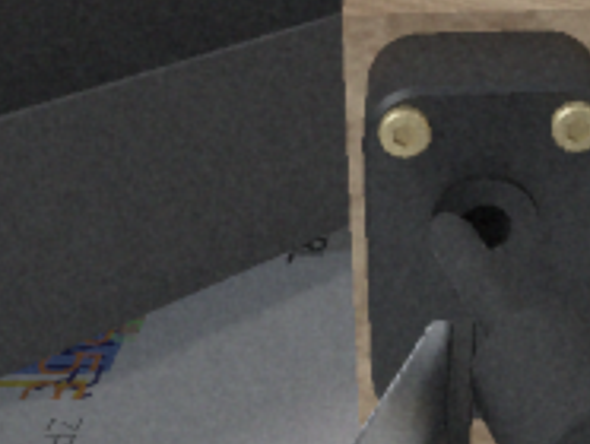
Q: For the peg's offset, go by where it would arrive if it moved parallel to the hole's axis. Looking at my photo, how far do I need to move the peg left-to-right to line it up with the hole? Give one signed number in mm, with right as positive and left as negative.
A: +5.3 mm
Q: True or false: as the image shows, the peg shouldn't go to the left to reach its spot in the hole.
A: True
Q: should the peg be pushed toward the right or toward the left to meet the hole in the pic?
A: toward the right
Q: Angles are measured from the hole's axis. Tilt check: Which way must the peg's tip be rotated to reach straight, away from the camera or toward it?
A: The tip must be rotated 6° away from the camera.
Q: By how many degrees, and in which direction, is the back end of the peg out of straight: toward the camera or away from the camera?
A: 6°, away from the camera
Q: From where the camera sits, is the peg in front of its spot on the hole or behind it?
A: in front
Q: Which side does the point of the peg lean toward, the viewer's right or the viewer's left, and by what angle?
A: The viewer's left, 18°
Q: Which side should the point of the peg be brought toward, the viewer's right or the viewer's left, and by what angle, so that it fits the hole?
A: The viewer's right, 18°
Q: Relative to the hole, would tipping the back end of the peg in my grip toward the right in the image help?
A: No
